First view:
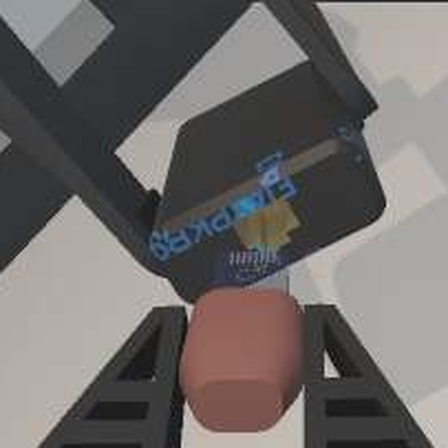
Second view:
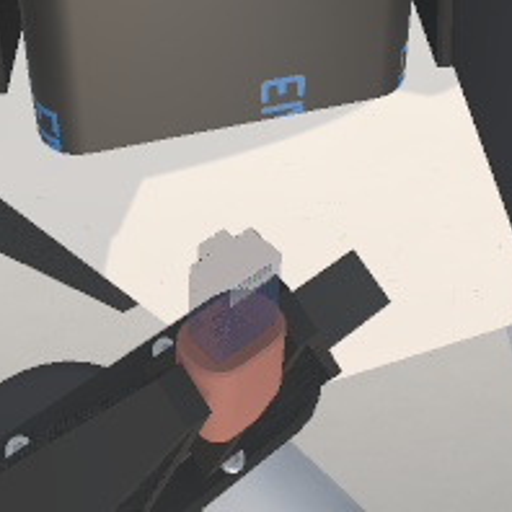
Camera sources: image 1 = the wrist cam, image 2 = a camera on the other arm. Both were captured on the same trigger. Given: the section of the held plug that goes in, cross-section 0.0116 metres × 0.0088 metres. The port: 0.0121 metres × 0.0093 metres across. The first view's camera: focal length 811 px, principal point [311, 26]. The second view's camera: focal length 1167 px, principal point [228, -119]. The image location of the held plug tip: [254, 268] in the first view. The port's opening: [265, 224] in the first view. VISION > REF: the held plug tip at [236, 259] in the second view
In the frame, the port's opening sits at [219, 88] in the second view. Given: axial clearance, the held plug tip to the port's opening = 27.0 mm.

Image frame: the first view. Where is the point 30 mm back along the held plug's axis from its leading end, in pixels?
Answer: [240, 385]
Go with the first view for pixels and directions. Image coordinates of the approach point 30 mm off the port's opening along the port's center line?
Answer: [268, 307]
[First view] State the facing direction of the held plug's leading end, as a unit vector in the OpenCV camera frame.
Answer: [0.00, -0.24, 0.97]
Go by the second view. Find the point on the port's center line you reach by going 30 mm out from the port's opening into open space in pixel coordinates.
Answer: [221, 241]
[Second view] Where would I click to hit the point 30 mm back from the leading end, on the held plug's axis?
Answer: [227, 394]
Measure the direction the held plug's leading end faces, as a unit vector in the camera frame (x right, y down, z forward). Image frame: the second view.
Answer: [0.04, -0.86, -0.51]
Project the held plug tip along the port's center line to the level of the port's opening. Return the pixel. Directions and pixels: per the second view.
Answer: [235, 119]
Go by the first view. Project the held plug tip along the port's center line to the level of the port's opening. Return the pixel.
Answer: [254, 198]
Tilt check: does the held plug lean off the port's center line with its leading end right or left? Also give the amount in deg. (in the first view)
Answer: Right, 4°
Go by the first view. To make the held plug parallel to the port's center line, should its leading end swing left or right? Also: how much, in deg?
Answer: Left, 4°
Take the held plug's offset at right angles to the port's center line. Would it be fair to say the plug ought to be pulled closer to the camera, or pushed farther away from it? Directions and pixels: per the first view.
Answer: pushed
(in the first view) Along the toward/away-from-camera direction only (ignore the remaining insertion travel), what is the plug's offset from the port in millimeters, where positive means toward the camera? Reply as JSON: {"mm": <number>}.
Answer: {"mm": 5.7}
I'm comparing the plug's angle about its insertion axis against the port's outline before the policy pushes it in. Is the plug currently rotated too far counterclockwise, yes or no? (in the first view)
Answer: No.
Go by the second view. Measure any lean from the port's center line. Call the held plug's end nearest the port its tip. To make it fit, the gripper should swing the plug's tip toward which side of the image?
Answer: Left
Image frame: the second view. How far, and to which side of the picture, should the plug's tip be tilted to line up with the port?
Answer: 3° to the left
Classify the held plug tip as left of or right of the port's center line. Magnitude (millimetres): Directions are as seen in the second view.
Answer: Right, 2.0 mm
